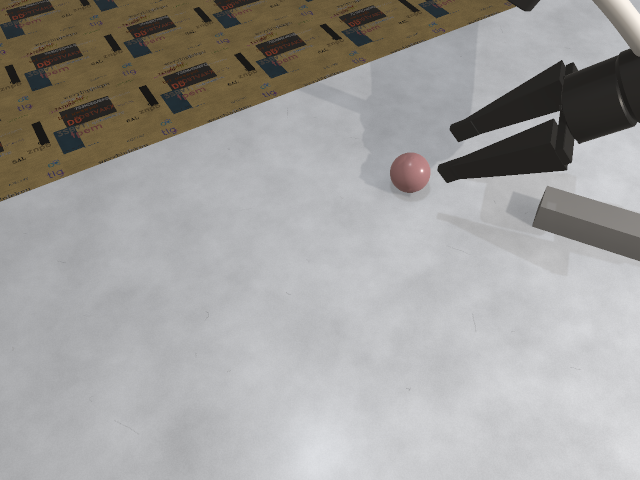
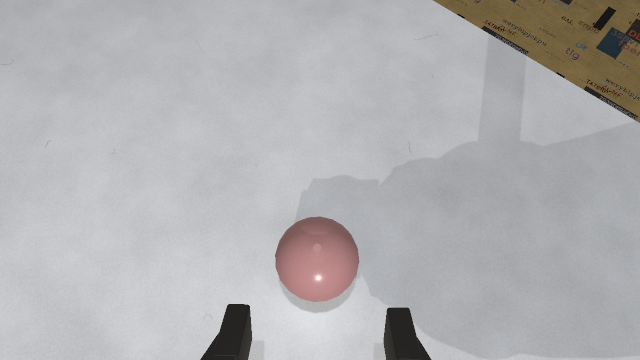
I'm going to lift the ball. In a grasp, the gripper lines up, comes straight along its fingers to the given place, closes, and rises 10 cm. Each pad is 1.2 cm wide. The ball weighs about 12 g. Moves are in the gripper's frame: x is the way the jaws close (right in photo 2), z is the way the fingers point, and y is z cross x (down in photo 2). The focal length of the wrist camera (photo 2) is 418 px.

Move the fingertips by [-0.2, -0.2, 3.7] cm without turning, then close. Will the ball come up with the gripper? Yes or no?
Yes

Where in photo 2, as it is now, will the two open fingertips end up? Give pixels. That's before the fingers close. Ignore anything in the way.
[261, 246] and [369, 249]

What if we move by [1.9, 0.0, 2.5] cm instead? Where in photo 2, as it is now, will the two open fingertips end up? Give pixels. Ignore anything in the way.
[312, 272] and [426, 274]

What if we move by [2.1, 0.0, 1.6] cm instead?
[319, 288] and [439, 291]
